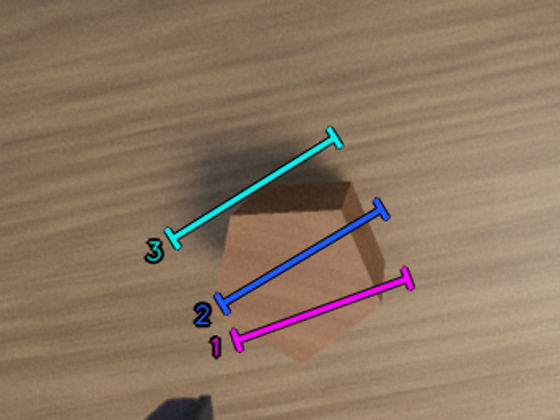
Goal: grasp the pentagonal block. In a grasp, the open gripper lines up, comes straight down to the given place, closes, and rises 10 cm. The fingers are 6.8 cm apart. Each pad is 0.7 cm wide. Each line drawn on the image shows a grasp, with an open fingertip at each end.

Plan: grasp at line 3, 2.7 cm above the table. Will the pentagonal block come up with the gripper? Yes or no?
No
